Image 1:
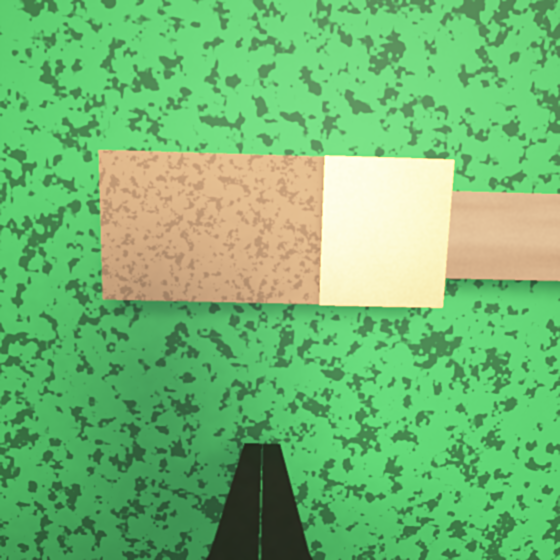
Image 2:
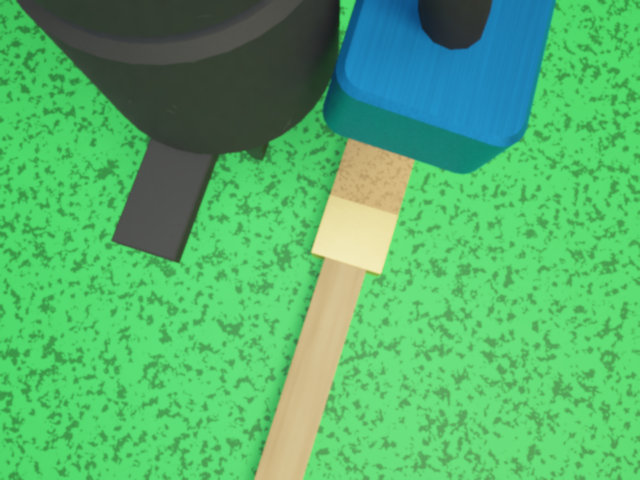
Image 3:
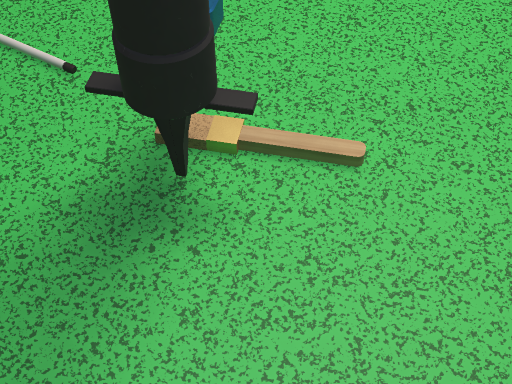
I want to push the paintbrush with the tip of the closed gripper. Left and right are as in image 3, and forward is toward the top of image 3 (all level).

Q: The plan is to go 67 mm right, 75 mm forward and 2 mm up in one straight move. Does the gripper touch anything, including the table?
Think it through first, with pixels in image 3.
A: Path of the gripper's tip: [181, 174] to [264, 108]
Height above the table: 6 mm to 9 mm
After 38 mm, a finger hits the paintbrush at [210, 140].
Answer: Yes
